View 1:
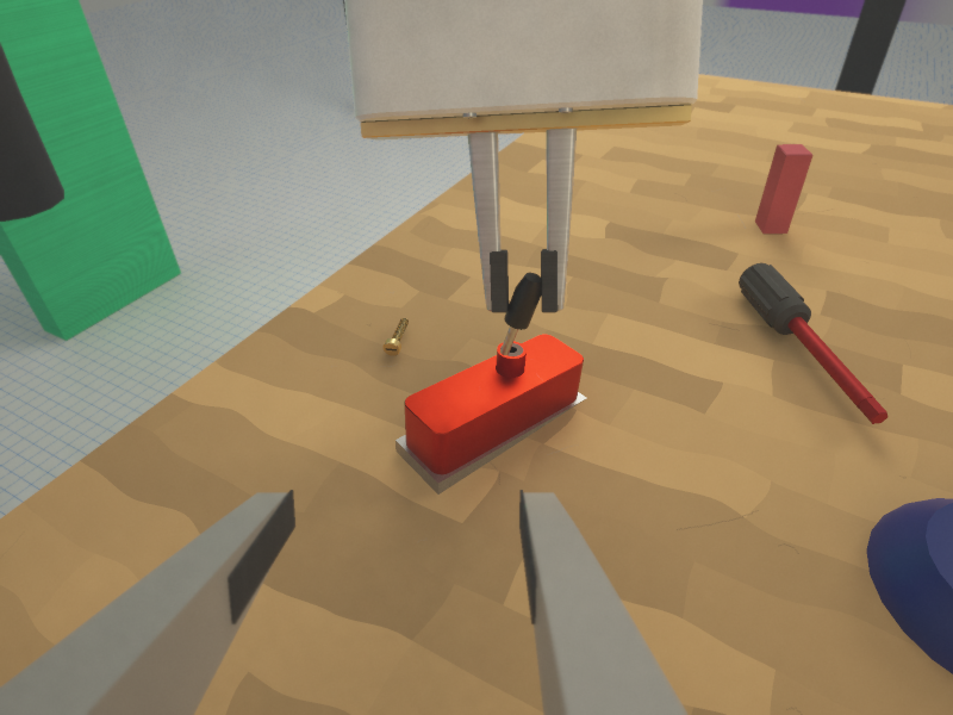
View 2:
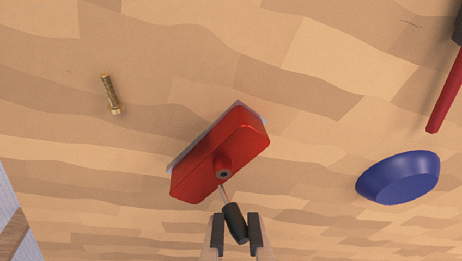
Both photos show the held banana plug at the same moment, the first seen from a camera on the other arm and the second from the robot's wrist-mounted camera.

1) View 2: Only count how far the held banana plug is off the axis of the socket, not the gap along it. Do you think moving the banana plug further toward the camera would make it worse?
No
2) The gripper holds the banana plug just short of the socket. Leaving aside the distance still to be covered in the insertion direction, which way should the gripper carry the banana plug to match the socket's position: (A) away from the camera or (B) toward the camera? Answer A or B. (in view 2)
B
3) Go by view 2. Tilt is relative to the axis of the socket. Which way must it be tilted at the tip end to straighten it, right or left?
right
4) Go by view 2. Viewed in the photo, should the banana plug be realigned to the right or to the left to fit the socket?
Right
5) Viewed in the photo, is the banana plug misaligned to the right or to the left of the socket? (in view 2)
Left
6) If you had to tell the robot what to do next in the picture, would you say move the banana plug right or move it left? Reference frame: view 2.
I'd say move it right.
